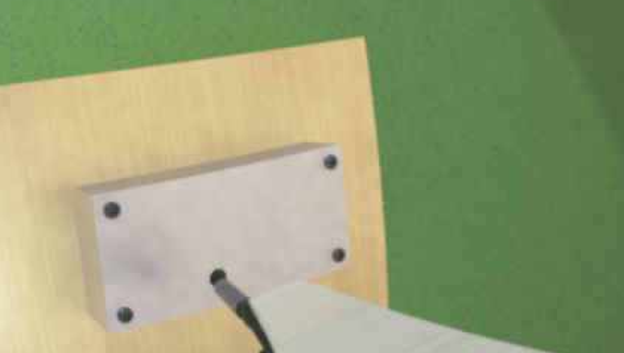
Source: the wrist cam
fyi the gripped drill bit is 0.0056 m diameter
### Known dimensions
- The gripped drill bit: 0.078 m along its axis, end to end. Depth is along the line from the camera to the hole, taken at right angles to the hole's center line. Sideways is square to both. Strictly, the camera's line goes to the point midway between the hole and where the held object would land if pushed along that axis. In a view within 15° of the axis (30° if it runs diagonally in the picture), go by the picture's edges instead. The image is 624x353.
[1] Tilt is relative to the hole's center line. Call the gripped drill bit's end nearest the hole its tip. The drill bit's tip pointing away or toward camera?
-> away

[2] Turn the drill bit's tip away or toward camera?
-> toward

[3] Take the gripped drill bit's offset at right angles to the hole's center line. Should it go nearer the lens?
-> No

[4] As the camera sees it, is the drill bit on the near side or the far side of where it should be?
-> the near side

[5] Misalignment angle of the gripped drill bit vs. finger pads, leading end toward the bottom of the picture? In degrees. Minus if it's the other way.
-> 12
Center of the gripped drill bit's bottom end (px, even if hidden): x=222, y=287
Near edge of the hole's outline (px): x=210, y=274
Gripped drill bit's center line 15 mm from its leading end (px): x=232, y=296
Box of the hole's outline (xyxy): [209, 268, 226, 287]
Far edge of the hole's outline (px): x=225, y=281
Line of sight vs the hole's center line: 31°

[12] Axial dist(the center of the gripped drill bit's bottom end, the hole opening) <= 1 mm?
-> No
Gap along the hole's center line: 19 mm
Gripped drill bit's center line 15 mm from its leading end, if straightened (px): x=248, y=299
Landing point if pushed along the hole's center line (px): x=195, y=274
